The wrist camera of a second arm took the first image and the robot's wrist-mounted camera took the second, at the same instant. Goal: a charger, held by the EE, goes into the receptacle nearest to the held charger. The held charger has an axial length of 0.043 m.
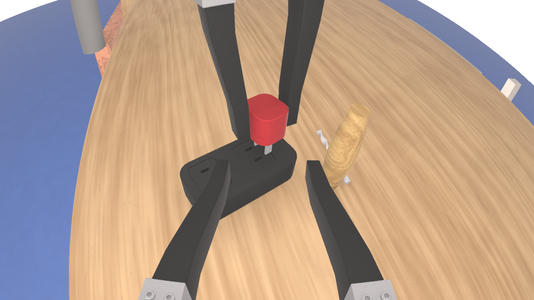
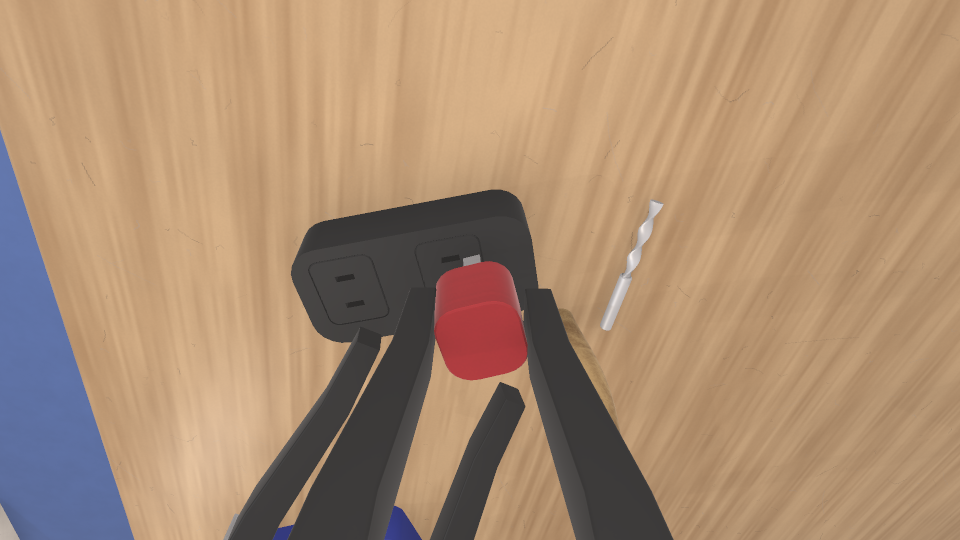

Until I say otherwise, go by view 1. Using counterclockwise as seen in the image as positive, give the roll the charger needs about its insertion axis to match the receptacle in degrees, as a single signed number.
-4
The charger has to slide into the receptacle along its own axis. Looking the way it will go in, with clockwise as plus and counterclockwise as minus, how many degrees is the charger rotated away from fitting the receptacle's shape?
-4°
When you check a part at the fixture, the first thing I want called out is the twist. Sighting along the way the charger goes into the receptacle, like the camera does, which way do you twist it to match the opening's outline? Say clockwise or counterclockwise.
clockwise
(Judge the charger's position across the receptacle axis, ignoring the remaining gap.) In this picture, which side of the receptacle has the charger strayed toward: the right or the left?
It has strayed toward the right.
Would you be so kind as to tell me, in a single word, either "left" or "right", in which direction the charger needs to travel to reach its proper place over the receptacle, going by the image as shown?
left
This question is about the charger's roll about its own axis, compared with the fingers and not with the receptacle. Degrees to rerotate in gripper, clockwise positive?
+15°
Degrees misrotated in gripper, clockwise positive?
-15°
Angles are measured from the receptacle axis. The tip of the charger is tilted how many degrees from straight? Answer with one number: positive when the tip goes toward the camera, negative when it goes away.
+2°
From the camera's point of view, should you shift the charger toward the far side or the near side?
The near side
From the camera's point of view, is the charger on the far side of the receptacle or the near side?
The far side
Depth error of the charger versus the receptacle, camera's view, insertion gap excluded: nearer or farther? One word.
farther
